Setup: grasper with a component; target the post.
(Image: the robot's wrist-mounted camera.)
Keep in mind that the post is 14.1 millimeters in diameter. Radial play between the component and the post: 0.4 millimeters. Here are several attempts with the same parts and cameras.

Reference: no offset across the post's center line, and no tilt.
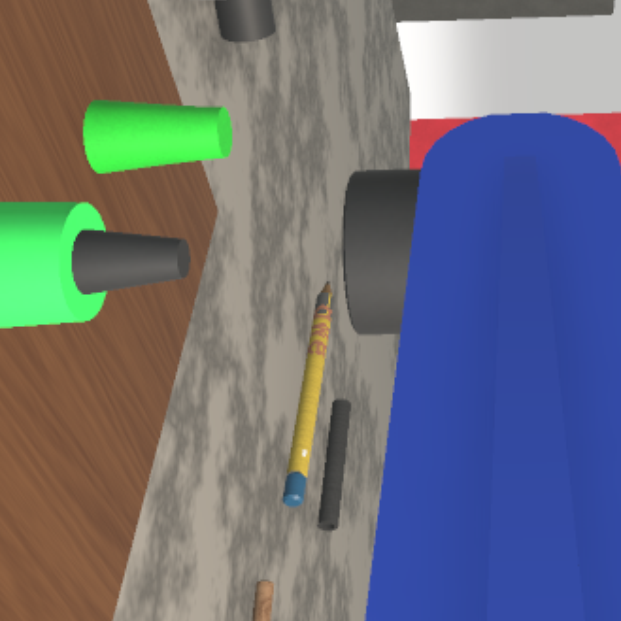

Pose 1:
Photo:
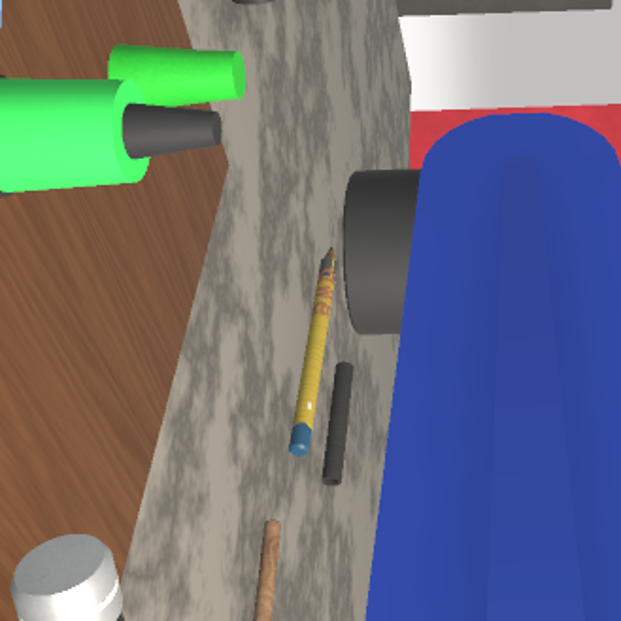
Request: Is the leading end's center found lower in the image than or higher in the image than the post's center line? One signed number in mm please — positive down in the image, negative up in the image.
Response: 14.8

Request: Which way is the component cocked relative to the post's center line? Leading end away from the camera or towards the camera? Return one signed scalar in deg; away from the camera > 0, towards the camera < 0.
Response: 0

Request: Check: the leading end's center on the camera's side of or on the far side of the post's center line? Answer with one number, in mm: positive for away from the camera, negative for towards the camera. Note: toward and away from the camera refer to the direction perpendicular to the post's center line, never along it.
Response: -17.5
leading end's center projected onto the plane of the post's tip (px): (174, 258)
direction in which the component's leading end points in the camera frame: [-1.00, 0.03, 0.00]

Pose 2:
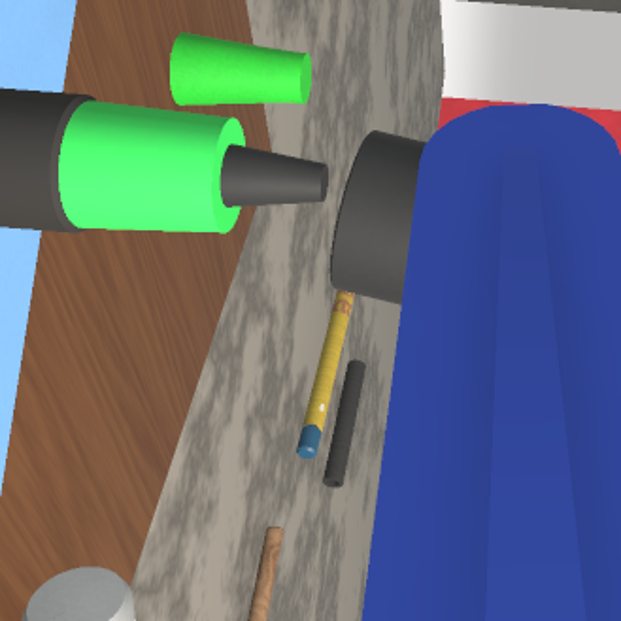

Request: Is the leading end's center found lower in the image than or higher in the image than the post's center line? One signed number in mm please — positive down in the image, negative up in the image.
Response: 2.6

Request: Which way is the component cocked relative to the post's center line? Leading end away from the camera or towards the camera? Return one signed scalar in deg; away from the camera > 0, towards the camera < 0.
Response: 0

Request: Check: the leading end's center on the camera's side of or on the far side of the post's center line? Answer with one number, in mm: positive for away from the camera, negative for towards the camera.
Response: -3.0
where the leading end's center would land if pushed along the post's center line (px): (317, 206)
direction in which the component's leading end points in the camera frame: [-0.97, -0.23, 0.02]

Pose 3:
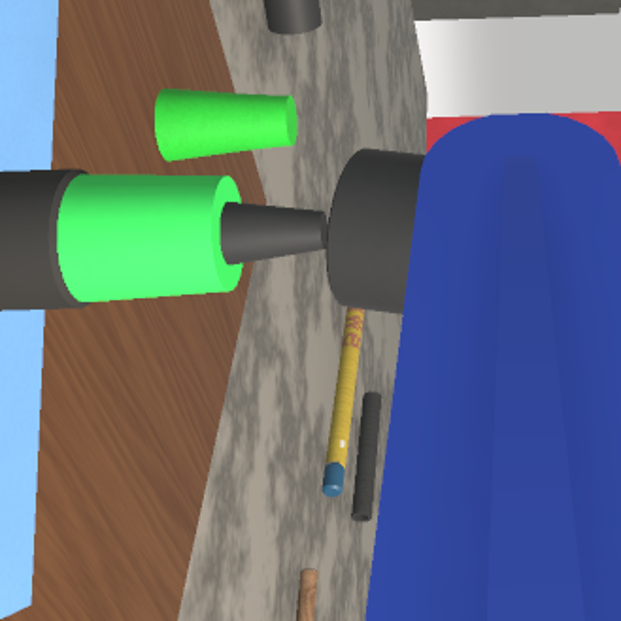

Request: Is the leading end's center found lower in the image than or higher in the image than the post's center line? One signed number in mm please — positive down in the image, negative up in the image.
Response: -0.2

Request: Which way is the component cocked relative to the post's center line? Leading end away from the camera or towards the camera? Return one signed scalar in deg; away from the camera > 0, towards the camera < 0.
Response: 10

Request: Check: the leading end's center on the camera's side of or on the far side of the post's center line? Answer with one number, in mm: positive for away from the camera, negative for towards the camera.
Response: 0.0
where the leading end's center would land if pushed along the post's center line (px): (324, 228)
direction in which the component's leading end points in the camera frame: [-0.98, -0.11, 0.18]

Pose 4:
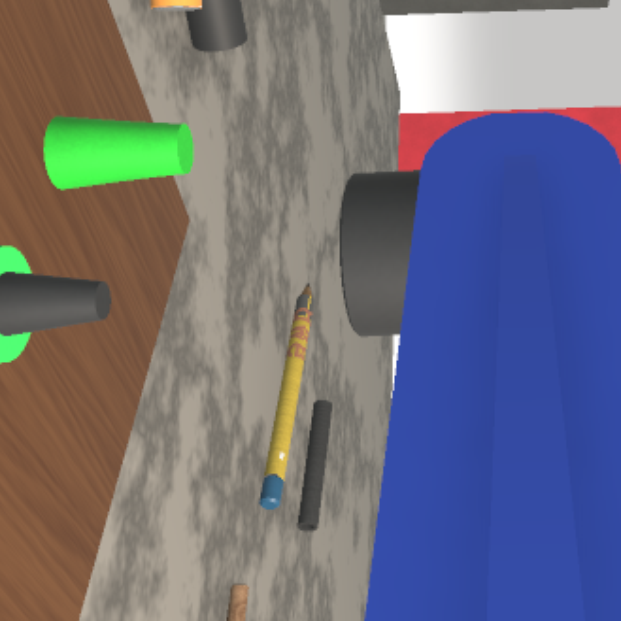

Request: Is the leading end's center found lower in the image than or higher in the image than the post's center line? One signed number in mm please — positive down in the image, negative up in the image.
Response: -4.1

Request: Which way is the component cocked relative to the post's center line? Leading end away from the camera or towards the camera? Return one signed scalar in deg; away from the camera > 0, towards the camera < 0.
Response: 2

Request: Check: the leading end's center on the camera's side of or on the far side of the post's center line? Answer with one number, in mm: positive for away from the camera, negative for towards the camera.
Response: -2.0
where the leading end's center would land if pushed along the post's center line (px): (95, 263)
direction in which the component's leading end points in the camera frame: [-1.00, 0.05, 0.04]
